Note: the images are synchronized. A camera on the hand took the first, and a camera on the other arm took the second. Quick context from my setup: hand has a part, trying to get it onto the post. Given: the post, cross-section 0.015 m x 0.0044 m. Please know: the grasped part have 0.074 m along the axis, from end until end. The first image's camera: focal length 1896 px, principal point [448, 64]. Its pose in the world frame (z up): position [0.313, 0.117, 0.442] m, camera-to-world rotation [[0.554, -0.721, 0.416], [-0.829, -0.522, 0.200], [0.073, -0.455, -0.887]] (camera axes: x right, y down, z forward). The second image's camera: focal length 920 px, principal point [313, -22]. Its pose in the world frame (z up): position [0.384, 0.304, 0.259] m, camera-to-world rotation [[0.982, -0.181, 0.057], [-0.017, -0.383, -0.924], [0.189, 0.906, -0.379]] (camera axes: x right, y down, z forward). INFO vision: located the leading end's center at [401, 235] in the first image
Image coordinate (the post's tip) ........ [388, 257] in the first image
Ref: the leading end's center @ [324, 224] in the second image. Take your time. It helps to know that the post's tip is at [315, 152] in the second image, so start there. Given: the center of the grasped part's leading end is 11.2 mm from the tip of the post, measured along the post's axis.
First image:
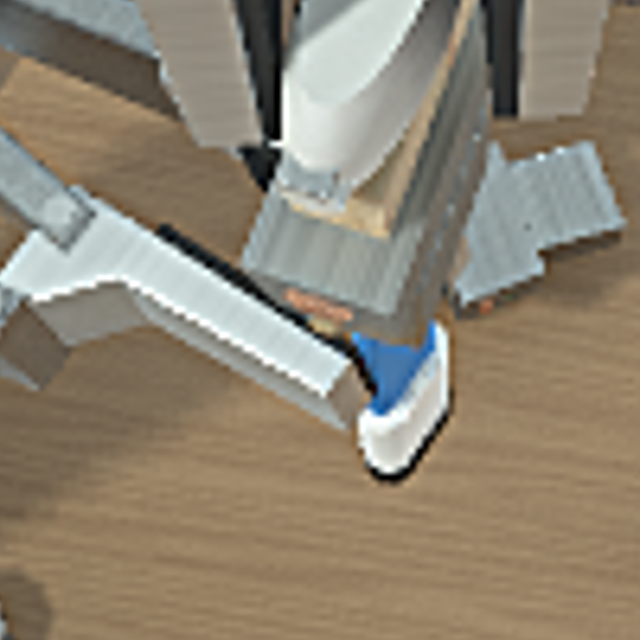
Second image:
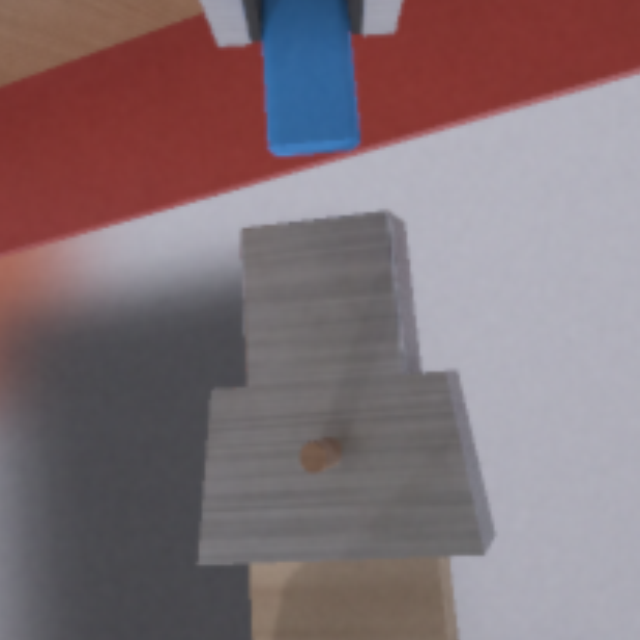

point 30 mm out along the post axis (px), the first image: [378, 177]
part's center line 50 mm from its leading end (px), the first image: [387, 73]
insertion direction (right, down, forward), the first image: [0.00, 0.38, 0.93]
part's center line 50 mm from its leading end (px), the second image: [353, 599]
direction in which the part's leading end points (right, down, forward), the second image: [-0.07, -0.92, 0.40]
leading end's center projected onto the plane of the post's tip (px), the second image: [318, 154]
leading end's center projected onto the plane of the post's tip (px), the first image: [403, 262]

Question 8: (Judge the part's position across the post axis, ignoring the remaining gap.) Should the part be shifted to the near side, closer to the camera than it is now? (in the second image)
Yes

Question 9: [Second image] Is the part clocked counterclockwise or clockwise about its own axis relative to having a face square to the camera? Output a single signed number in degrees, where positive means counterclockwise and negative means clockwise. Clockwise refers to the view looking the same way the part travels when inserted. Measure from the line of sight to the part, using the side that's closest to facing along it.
15

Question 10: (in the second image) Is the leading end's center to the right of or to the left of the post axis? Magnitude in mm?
right, 0.6 mm

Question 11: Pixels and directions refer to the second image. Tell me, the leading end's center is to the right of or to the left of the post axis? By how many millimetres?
right, 0.6 mm

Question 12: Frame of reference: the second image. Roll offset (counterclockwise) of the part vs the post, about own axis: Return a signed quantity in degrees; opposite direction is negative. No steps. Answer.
15
